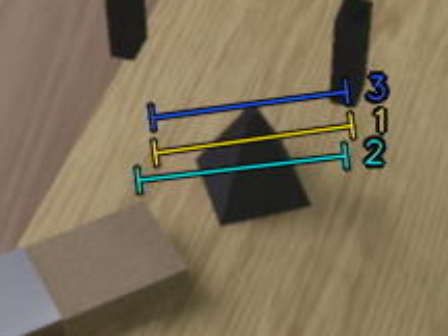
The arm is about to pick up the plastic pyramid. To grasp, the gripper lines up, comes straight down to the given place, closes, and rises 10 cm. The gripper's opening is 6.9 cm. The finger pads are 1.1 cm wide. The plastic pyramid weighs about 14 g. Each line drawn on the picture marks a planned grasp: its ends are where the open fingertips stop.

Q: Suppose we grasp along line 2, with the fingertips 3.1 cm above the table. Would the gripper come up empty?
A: Yes
